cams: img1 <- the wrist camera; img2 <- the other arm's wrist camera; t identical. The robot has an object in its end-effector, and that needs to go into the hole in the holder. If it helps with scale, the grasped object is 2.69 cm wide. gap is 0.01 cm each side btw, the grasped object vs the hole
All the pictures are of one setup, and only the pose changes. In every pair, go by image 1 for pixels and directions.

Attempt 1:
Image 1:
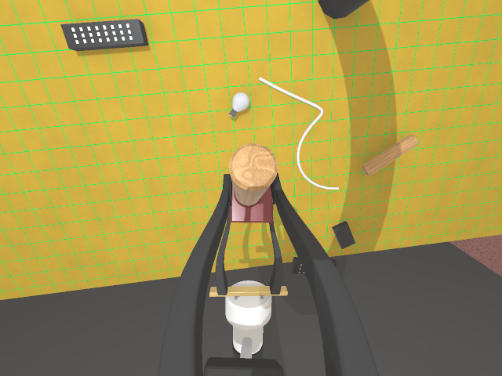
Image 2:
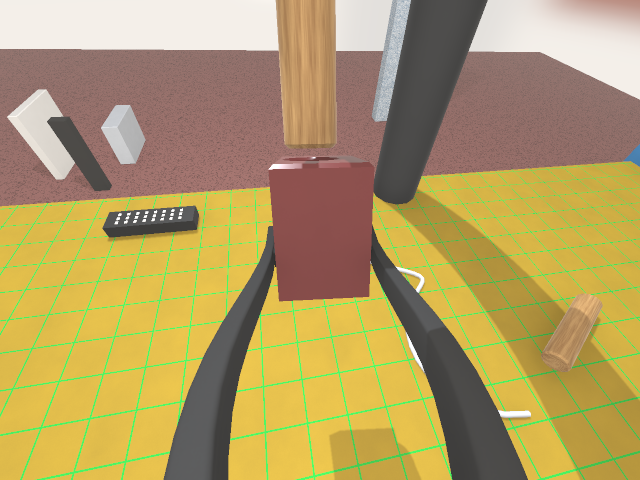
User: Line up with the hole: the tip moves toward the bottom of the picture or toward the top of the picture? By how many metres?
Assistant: 0.0000 m
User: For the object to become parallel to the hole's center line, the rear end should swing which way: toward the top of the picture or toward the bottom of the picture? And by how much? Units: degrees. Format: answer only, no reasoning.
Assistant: Down, 1°
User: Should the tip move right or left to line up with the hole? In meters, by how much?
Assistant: 0.0000 m
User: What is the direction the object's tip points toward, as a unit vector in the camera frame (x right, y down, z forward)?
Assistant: [-0.06, 0.15, 0.99]

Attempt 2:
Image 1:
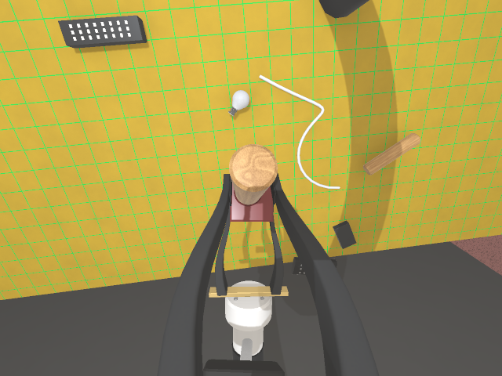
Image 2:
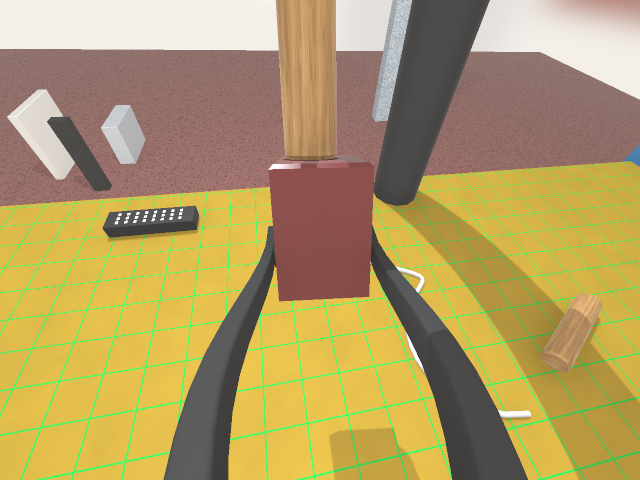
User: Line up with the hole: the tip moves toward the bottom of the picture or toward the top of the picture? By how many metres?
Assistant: Up, 0.0001 m
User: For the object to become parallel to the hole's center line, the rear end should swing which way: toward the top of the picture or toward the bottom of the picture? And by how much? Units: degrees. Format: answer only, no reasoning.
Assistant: 0°
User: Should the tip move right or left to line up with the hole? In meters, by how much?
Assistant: 0.0000 m
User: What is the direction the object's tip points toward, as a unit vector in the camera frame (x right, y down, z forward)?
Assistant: [-0.06, 0.14, 0.99]
